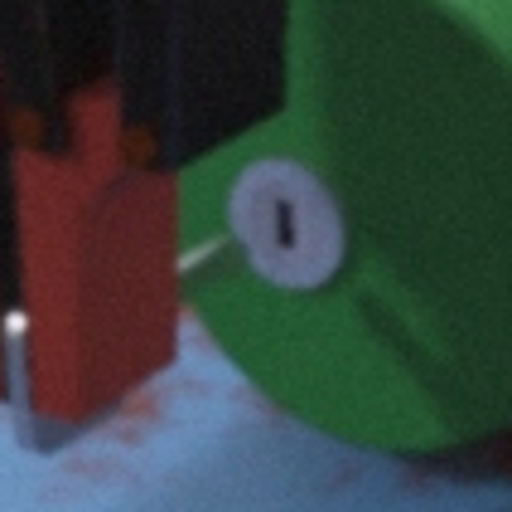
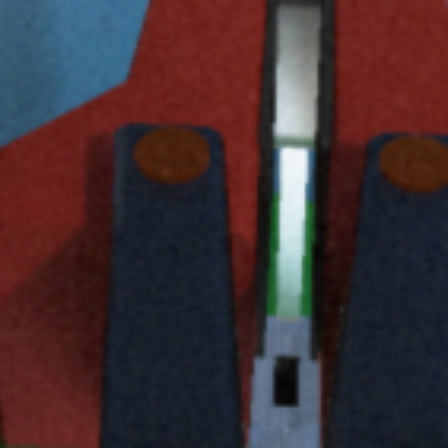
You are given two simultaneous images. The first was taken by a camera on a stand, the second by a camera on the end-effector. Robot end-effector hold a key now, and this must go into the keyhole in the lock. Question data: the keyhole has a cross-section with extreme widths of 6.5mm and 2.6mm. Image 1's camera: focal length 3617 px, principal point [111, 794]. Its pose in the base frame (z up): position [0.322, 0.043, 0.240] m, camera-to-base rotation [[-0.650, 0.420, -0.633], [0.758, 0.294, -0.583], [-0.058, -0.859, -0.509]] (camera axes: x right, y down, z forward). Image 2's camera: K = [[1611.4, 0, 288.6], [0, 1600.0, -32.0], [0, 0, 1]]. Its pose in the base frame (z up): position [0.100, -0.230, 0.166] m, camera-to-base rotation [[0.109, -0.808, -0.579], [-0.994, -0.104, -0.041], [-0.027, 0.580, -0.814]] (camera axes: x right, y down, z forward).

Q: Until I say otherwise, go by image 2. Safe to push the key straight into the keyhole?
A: Yes. It's lined up and straight, so push it straight in.
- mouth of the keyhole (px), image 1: [285, 224]
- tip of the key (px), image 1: [243, 249]
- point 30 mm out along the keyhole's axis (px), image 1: [155, 305]
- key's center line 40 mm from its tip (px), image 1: [61, 361]
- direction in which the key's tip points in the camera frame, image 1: [0.58, -0.44, 0.68]
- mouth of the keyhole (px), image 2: [286, 380]
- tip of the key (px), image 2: [288, 313]
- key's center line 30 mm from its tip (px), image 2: [297, 74]
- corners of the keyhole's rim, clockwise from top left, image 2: [274, 355], [299, 356], [298, 407], [272, 406]
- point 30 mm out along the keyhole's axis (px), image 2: [294, 159]
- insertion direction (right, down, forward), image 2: [-0.02, 0.81, 0.58]
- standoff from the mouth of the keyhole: 10.0 mm
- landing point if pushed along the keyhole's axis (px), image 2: [286, 382]
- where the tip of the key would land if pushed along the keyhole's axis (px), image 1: [285, 223]

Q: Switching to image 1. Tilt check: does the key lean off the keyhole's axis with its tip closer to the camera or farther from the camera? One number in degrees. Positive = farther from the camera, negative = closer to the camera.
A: 0
